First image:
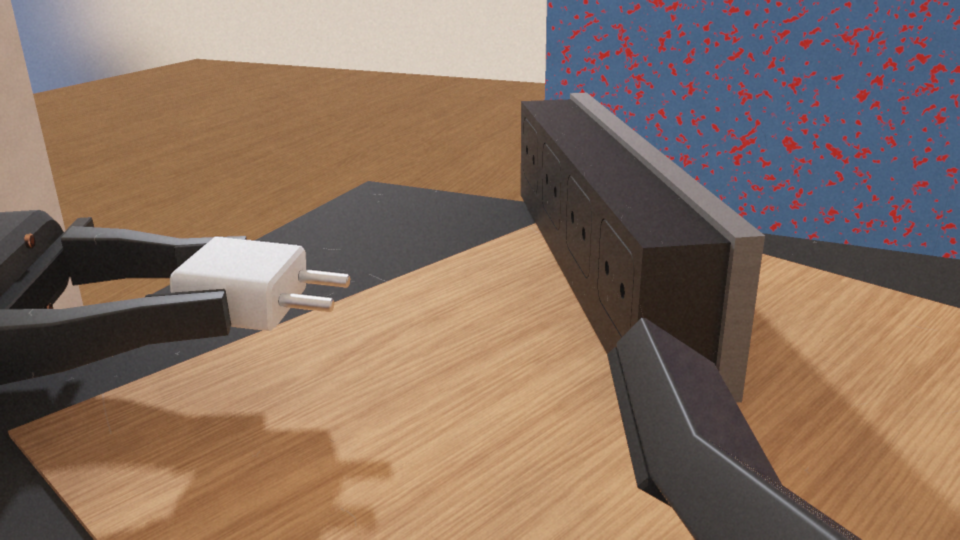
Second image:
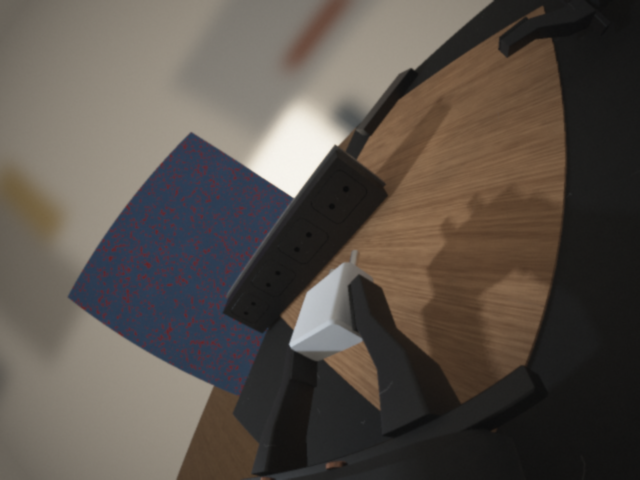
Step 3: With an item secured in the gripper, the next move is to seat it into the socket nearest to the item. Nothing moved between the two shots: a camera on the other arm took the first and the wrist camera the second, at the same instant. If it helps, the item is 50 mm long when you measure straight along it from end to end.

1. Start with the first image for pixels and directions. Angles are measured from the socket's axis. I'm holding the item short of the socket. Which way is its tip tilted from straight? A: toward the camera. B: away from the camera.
A

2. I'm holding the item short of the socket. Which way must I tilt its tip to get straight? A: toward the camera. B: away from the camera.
B

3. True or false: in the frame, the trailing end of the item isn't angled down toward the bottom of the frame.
True

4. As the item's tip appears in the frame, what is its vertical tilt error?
Tip tilted down

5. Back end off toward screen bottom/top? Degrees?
Toward screen top, 10.0°

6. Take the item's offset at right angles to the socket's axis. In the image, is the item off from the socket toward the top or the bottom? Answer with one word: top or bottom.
top

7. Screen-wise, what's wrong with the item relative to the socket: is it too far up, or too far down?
It's too far up on the screen.

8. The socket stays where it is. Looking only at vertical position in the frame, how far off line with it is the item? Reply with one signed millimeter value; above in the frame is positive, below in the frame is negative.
+1.3 mm
